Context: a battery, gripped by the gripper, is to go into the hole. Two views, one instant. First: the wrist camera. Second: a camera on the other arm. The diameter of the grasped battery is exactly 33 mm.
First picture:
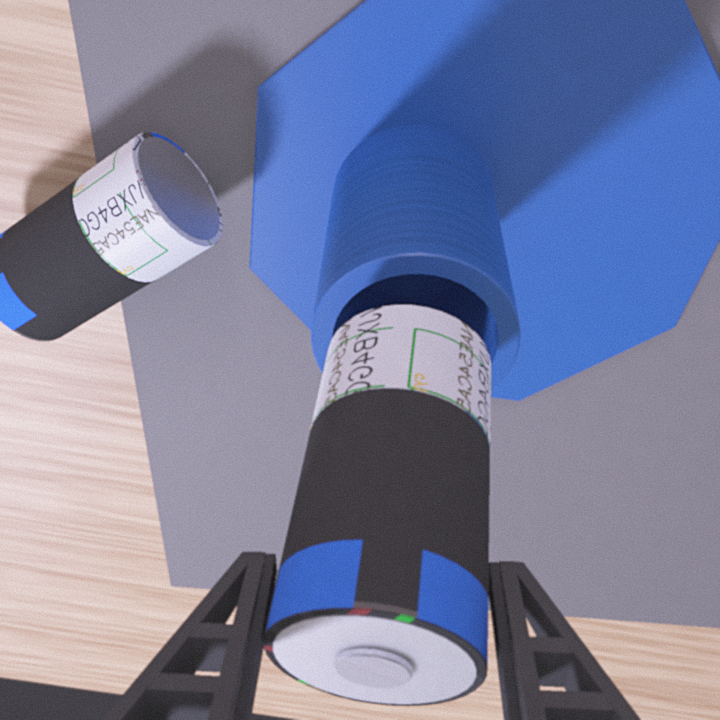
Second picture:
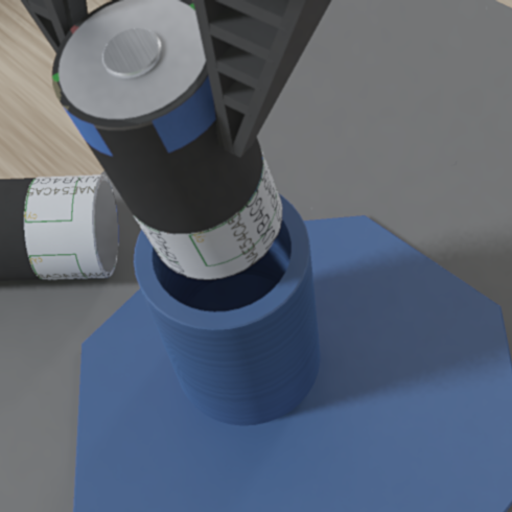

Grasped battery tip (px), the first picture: [408, 365]
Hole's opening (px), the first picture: [414, 343]
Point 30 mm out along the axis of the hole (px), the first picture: [416, 445]
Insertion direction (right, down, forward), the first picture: [0.05, -0.64, 0.77]
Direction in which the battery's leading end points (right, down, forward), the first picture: [0.13, -0.71, 0.69]
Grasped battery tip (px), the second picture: [216, 220]
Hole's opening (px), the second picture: [221, 250]
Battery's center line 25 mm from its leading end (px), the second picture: [187, 162]
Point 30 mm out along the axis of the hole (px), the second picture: [204, 180]
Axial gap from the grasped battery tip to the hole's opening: 0.0098 m
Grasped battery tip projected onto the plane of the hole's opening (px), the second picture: [221, 241]
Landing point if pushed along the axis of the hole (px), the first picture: [408, 335]
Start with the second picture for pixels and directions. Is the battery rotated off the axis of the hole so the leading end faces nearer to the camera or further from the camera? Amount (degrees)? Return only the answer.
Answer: 0 deg
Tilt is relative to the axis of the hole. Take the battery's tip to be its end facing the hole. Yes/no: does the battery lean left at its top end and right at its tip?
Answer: yes
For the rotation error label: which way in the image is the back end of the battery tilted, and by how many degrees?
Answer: Left, 8°
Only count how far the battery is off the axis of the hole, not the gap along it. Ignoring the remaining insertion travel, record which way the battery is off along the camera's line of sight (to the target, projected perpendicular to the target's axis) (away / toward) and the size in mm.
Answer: Away, 2.6 mm
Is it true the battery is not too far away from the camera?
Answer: No
